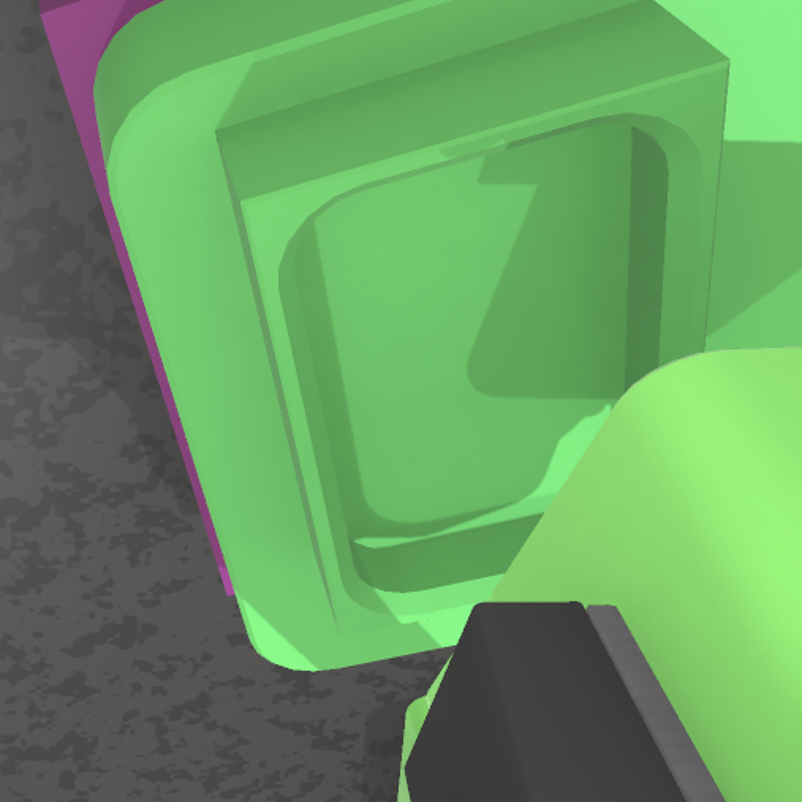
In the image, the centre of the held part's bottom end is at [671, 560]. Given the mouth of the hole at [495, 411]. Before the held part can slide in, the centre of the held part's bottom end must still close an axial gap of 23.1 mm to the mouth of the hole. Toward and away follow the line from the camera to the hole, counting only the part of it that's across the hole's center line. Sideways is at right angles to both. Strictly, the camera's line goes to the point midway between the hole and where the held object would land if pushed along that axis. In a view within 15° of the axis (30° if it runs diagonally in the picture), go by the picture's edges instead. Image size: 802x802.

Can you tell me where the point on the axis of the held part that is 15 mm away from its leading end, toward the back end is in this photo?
[758, 720]

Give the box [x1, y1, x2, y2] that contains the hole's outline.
[286, 112, 683, 615]

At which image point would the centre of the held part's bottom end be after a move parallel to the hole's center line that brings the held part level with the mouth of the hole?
[565, 394]

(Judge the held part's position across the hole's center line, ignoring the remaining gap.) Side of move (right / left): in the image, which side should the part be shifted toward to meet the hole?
Left

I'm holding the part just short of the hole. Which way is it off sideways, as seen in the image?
Right.

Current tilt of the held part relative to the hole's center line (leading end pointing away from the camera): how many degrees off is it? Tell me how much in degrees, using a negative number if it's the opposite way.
-9

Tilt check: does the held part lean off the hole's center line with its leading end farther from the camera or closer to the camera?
closer

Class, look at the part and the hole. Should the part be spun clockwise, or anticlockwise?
anticlockwise

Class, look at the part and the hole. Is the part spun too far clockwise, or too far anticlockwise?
clockwise
